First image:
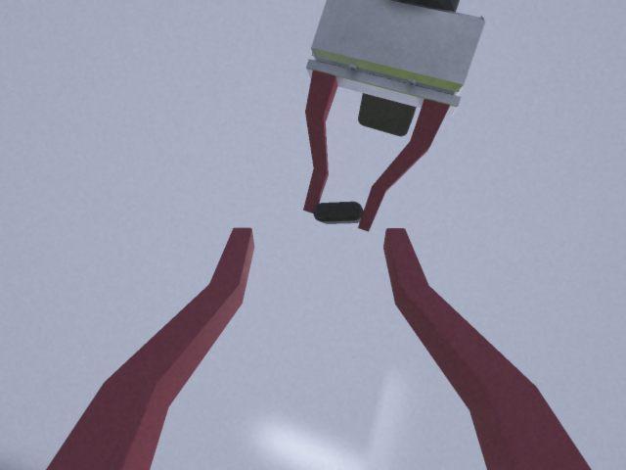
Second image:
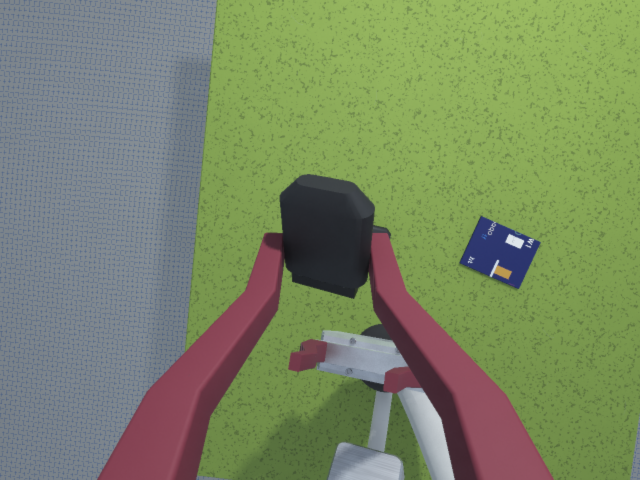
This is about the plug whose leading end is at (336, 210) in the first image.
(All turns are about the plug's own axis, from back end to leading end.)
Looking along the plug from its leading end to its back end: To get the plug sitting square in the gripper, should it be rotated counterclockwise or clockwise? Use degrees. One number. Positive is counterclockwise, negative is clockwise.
-20.1
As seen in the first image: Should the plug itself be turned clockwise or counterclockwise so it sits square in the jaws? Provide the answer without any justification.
clockwise
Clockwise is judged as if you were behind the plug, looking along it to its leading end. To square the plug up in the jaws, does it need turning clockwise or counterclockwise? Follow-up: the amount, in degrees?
counterclockwise, 20.1°
